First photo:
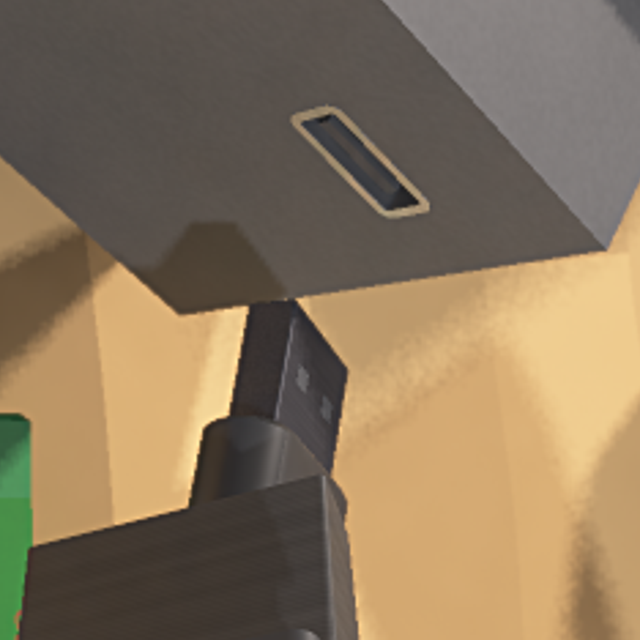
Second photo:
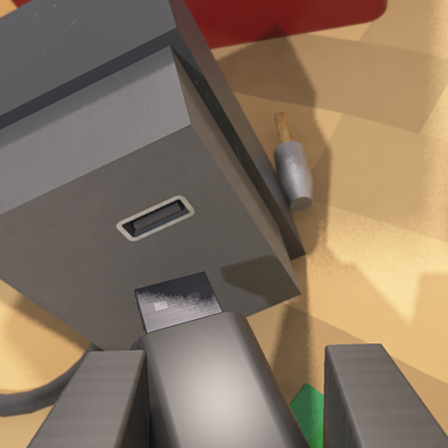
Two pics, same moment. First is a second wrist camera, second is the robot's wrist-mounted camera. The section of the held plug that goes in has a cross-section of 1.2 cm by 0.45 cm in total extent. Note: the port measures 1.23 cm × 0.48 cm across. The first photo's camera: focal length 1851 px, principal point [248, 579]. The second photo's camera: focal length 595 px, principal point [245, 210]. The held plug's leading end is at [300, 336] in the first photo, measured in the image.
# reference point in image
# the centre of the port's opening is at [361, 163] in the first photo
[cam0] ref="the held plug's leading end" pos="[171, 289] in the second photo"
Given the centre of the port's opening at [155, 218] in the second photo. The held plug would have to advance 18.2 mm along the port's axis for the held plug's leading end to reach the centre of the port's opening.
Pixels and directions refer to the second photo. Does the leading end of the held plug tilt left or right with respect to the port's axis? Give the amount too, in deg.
6 deg left
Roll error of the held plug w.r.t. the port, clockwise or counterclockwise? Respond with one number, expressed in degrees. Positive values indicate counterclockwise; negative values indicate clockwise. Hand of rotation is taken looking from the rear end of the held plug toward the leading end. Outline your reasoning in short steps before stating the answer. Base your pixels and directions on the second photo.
Across its leading end, its midline runs from [135, 298] to [206, 280]
Matched to the port, that would run from [140, 308] to [202, 270]
So it's rolled about 23° clockwise
Final answer: -23
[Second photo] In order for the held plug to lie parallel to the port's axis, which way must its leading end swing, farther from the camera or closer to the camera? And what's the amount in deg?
15 deg closer
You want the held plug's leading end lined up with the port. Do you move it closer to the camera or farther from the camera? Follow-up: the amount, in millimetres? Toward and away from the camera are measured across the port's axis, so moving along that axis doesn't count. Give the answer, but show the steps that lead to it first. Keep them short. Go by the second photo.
The second photo: leading end at [171, 289], port at [155, 218]
The first photo: leading end at [300, 336], port at [361, 163]
Let g be the gap along the axis, d the offset away from the second photo's camera, and s the offset to the right in the second photo
s ≈ 0.4 mm
In the second photo it looks 12.0 mm out along the axis: 0.75 g + 0.66 d = 12.0
In the first photo it looks 2.3 mm across the axis (right is positive): -0.79 d + 0.62 s = 2.3
Solving: g = 18.3 mm, d = -2.6 mm
Final answer: 2.6 mm farther
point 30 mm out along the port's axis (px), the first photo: [211, 443]
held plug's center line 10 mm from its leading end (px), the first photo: [281, 441]
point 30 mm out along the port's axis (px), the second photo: [181, 361]
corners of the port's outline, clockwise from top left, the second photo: [120, 225], [179, 198], [190, 212], [133, 238]
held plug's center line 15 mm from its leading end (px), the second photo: [194, 353]
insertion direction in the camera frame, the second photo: [-0.23, -0.73, 0.64]
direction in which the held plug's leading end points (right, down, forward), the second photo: [-0.32, -0.51, 0.80]
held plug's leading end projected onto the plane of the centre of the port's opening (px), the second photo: [156, 209]
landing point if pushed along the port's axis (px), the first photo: [388, 169]
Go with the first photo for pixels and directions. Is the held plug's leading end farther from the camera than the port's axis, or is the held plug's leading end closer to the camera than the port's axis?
closer
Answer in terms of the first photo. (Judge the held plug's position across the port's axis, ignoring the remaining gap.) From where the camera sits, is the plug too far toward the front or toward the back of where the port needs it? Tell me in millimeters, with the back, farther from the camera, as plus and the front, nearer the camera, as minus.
-1.3 mm
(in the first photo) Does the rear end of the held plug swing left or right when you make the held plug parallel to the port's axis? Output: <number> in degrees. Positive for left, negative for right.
16
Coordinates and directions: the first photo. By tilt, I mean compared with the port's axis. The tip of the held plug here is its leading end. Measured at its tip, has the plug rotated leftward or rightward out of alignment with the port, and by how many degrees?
Leftward, 16°
